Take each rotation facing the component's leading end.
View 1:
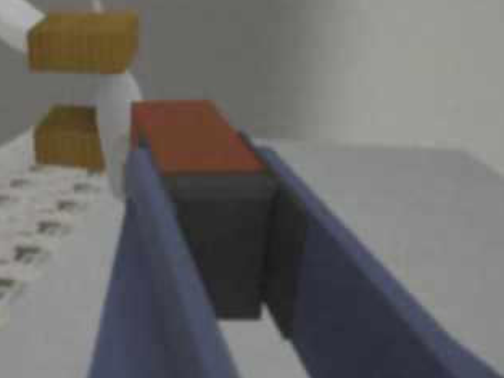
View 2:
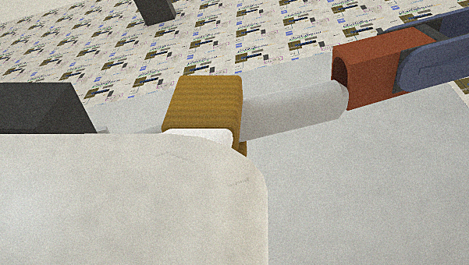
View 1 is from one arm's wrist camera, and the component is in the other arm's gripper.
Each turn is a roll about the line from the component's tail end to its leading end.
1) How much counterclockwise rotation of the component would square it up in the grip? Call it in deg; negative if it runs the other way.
2

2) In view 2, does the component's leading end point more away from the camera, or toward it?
Away

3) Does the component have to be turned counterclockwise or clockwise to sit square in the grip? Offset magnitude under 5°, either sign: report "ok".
ok
